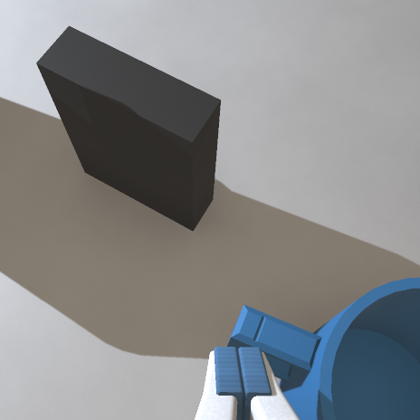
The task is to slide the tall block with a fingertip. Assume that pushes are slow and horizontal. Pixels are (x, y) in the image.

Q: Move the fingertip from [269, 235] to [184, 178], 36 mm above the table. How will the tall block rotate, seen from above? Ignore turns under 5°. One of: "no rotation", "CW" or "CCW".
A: no rotation

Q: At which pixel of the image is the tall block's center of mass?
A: [139, 143]
